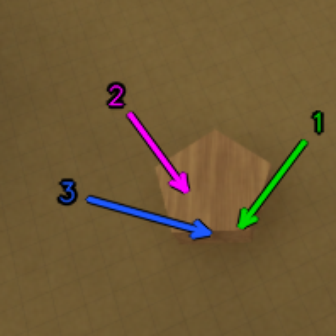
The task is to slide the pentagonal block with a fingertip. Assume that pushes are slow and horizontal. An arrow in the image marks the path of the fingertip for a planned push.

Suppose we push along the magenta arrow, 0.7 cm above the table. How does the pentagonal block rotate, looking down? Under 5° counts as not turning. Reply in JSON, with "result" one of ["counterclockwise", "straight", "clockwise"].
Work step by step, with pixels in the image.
The push goes from (130, 114) to (185, 189).
In the image, it goes mostly down.
The center of mass is at (215, 190).
The push's line passes left of the center of mass.
Pushing down, left of the center of mass, turns it counterclockwise.
Answer: {"result": "counterclockwise"}
